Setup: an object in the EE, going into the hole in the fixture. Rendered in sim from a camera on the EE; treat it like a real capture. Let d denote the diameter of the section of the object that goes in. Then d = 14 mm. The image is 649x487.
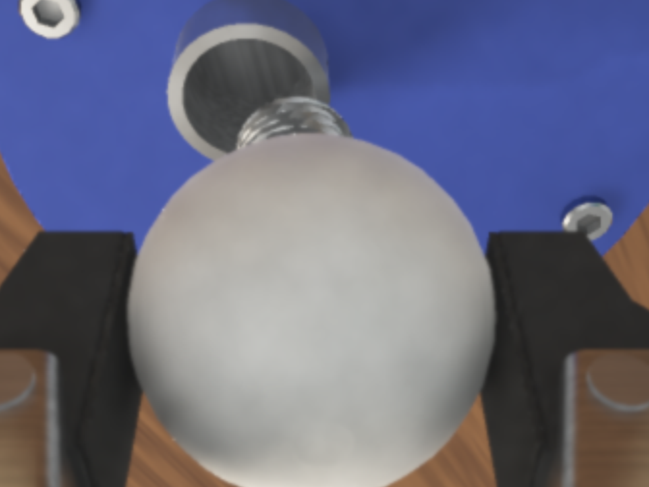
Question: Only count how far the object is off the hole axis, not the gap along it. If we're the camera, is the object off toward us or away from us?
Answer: away from us
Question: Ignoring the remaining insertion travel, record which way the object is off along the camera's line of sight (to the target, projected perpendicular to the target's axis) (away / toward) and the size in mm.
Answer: Away, 4 mm
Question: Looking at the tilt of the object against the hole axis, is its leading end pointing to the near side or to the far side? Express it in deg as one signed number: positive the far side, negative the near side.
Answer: 6.5
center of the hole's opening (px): x=249, y=100
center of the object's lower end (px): x=294, y=150
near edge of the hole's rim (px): x=249, y=38
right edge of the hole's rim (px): x=315, y=103
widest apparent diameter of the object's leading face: 116 px
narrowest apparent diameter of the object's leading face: 105 px
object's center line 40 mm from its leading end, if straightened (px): x=297, y=419
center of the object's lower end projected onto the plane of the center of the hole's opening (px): x=294, y=135
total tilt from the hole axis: 6.8°
